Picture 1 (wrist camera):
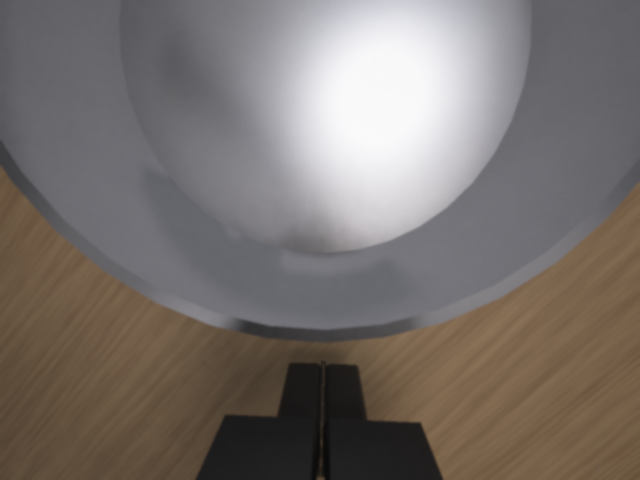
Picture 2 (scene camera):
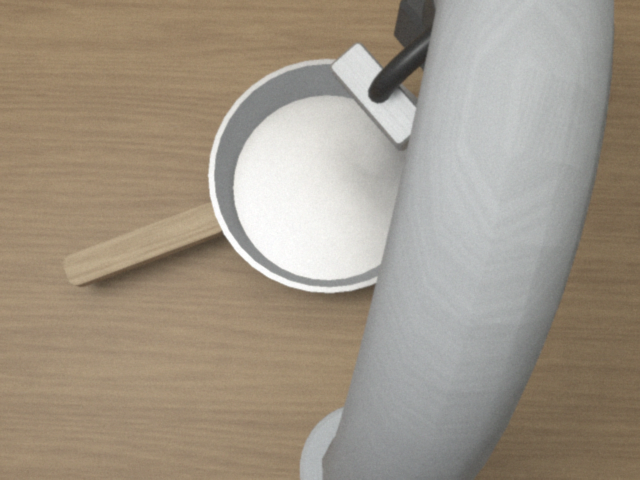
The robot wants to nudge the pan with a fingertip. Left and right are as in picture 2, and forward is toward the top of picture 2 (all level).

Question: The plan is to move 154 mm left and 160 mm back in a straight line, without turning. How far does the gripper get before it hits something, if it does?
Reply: About 22 mm
